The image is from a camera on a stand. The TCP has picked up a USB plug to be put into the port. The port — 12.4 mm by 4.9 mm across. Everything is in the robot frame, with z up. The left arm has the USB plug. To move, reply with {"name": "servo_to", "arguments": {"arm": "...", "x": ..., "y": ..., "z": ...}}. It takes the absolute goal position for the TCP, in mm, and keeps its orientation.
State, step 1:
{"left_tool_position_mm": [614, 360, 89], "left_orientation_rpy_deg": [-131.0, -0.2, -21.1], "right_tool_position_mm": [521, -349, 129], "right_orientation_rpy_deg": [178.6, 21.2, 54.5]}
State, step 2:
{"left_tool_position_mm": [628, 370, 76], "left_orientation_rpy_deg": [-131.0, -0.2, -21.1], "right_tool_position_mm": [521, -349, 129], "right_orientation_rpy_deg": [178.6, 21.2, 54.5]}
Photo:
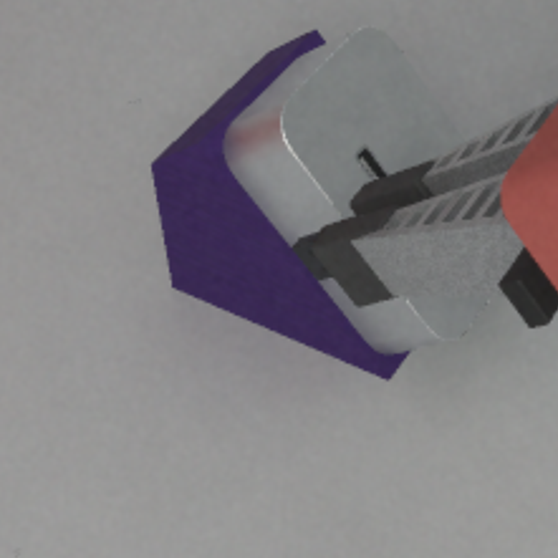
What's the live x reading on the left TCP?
628

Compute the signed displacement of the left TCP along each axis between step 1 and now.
[14, 10, -13]

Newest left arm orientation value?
[-131.0, -0.2, -21.1]
